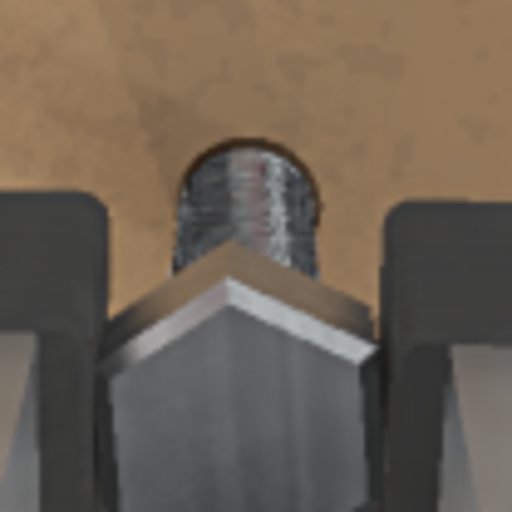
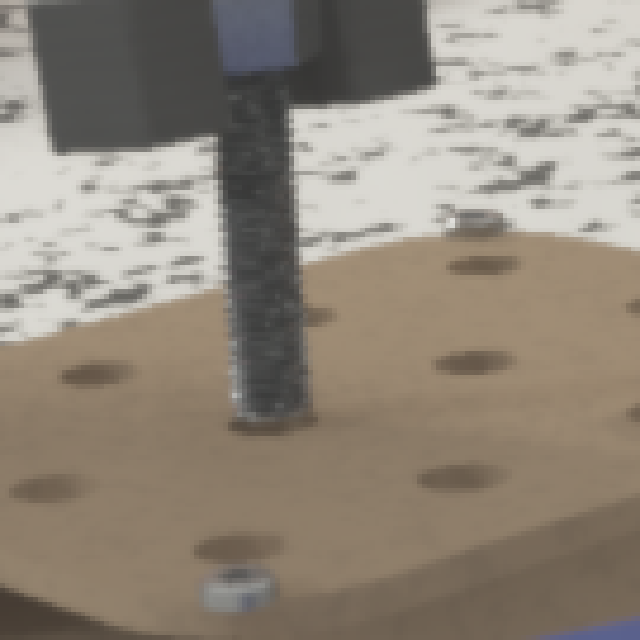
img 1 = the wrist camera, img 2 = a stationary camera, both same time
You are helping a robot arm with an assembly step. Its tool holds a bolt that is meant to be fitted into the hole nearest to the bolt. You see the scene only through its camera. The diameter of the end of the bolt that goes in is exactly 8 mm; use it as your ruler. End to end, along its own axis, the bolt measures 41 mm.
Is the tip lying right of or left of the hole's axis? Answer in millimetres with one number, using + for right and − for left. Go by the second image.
0.0
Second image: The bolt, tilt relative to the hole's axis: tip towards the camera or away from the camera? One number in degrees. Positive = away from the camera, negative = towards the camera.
0
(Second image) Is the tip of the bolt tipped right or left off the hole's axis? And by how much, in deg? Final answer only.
0°
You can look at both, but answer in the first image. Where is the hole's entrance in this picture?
x=247, y=208
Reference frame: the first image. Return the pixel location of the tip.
x=245, y=214
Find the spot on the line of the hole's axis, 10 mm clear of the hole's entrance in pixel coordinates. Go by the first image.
x=246, y=252
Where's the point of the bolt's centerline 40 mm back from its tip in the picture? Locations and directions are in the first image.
x=239, y=431
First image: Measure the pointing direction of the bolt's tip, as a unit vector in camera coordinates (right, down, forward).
[0.08, -0.28, 0.96]
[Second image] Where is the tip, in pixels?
x=272, y=411
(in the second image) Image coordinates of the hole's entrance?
x=272, y=423
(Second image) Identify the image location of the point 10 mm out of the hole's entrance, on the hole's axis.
x=265, y=320
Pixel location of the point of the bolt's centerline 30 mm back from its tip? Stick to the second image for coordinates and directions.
x=249, y=98
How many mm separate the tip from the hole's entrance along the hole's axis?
1.1 mm
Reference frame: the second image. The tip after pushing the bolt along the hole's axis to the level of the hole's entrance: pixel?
x=273, y=422
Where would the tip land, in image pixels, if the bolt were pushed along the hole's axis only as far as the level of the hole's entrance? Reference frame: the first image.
x=246, y=209
